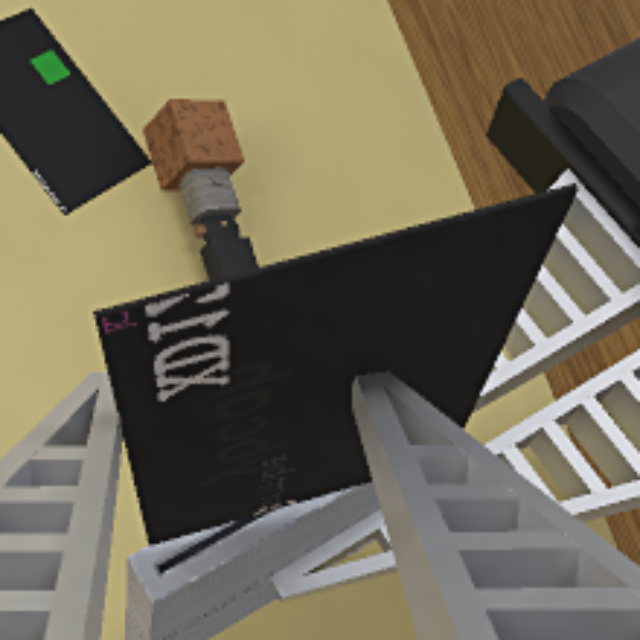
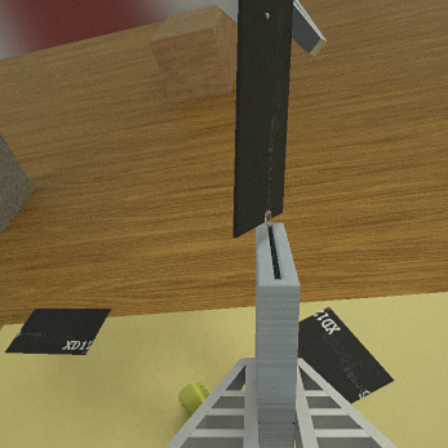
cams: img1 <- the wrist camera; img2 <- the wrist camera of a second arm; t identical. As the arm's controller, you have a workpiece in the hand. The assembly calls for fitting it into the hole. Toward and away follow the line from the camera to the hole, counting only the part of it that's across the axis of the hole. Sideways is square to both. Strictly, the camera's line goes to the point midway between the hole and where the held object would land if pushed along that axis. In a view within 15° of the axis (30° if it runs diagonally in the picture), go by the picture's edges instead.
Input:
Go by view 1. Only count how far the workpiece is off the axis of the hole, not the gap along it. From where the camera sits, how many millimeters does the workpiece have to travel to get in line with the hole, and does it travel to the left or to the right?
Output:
2 mm, to the left
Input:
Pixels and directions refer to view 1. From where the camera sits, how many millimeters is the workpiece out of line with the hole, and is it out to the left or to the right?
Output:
2 mm, to the right
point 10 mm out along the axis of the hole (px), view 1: (301, 473)
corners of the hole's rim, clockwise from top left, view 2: (267, 225), (272, 225), (281, 277), (274, 277)
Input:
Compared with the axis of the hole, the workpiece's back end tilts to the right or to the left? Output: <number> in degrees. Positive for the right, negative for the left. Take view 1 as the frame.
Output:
-4
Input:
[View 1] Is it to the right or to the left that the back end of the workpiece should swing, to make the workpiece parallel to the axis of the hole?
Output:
right
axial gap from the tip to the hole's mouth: 6 mm
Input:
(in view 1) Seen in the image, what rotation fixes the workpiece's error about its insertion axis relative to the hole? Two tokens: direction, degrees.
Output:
anticlockwise 14
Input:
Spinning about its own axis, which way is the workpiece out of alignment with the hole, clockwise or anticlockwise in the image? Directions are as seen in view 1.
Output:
It's out clockwise.
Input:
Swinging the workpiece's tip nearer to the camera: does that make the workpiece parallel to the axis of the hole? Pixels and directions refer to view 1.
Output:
yes
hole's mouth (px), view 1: (293, 493)
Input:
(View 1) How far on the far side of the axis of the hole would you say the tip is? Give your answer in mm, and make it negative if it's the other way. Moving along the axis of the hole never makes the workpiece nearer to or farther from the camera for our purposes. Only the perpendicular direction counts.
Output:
-3
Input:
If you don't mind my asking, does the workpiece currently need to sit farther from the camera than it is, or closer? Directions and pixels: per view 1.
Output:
farther
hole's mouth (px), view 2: (273, 246)
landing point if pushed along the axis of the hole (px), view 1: (295, 511)
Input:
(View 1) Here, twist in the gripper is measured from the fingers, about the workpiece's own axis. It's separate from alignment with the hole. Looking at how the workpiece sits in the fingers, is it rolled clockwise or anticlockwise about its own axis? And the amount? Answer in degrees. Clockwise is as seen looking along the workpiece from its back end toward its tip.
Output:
anticlockwise, 16 degrees
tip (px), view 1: (300, 500)
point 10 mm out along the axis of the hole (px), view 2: (274, 210)
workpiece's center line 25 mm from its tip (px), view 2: (266, 125)
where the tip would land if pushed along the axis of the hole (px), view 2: (262, 245)
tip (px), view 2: (262, 223)
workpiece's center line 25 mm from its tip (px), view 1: (308, 449)
